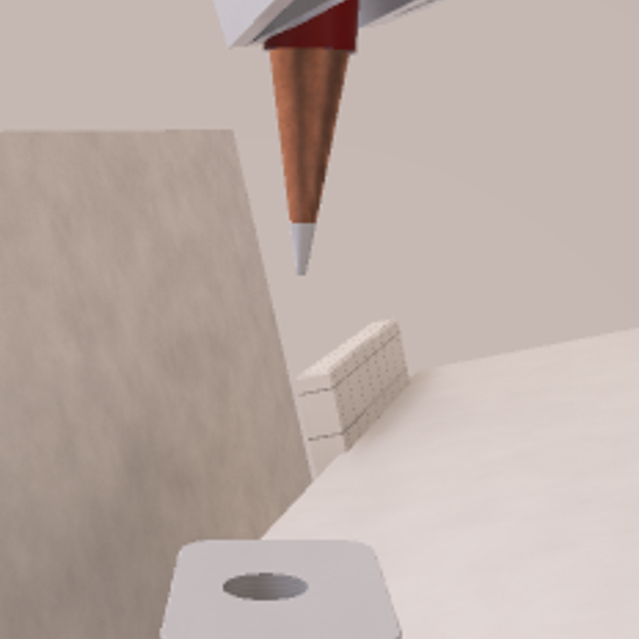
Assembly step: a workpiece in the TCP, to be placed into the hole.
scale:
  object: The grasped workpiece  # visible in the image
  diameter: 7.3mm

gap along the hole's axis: 27 mm
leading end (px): [301, 275]

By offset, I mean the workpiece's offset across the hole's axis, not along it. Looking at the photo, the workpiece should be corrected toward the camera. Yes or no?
Yes

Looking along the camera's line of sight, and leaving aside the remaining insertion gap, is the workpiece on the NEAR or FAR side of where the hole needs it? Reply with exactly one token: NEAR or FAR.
FAR
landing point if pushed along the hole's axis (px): [297, 579]
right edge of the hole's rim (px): [308, 586]
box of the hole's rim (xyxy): [222, 573, 308, 600]

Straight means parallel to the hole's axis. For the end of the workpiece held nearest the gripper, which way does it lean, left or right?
right

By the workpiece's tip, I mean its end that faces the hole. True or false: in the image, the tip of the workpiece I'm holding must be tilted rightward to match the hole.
True
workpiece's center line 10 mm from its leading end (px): [306, 146]

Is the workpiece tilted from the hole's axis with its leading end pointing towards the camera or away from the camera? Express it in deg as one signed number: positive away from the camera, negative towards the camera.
2
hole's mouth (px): [265, 586]
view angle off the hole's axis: 72 deg
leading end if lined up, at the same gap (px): [266, 277]
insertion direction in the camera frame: [0.00, 0.94, 0.34]
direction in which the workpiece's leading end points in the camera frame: [-0.03, 0.93, 0.38]
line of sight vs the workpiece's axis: 85 deg
